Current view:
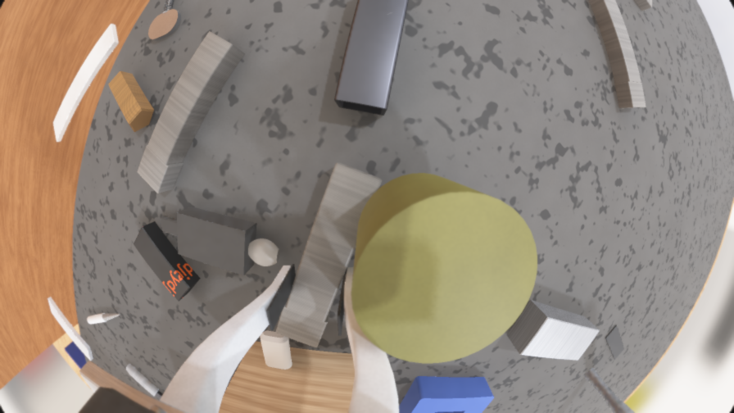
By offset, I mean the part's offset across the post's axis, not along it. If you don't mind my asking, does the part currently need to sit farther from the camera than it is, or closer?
farther

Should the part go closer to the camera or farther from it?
Farther

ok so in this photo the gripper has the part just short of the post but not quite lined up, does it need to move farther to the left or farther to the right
farther to the left

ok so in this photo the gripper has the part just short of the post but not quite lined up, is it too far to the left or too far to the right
too far to the right

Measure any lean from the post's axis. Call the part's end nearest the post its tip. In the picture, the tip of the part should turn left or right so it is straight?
right

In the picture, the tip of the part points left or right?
left
